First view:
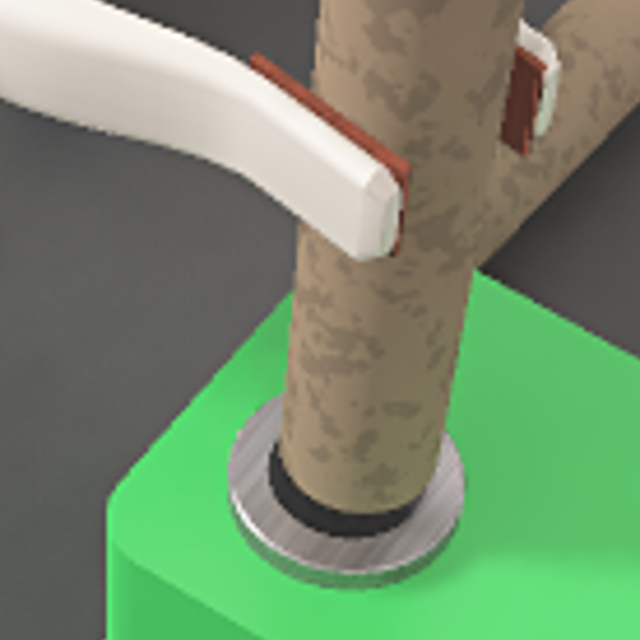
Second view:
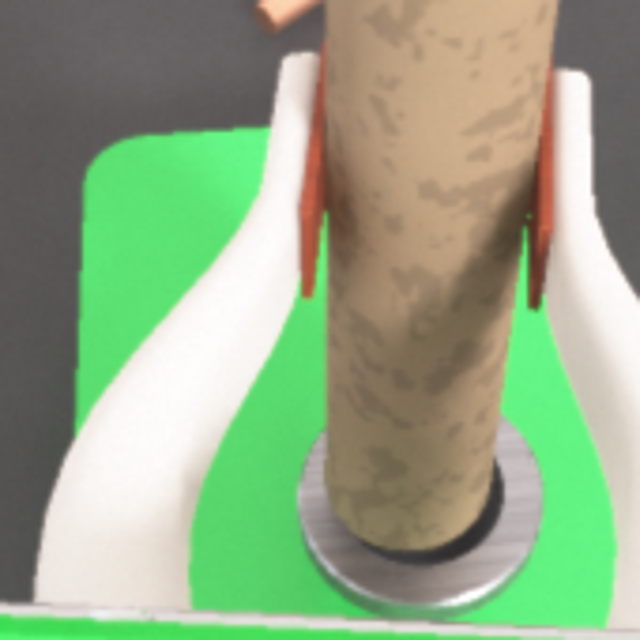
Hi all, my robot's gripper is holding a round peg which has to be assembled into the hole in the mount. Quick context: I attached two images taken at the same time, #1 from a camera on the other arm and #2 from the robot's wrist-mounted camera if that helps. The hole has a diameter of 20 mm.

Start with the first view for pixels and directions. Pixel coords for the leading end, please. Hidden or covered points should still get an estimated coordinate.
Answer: x=359, y=453
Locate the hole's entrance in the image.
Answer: x=347, y=472
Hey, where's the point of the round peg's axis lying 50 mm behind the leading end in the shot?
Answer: x=399, y=163
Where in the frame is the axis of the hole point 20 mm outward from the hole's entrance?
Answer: x=361, y=369
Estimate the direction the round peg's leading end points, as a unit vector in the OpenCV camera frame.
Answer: [-0.10, 0.51, 0.86]
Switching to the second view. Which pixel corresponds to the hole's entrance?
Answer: x=422, y=488
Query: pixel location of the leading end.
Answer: x=407, y=478
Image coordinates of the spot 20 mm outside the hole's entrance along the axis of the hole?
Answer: x=430, y=395
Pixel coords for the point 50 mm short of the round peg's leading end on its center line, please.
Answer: x=427, y=208
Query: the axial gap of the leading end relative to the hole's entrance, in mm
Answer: 2 mm
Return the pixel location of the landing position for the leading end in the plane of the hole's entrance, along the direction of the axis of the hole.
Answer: x=406, y=488
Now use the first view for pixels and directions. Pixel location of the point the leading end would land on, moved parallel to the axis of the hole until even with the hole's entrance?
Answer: x=357, y=464
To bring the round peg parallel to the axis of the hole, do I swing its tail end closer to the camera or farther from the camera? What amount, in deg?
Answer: 0.0°
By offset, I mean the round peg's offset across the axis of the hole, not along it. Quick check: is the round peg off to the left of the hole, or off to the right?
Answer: It's off to the right.
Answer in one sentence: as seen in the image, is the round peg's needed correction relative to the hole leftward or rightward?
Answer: Its needed correction is leftward.
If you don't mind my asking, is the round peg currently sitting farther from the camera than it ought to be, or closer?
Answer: farther
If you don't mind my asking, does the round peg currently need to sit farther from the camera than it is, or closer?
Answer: closer
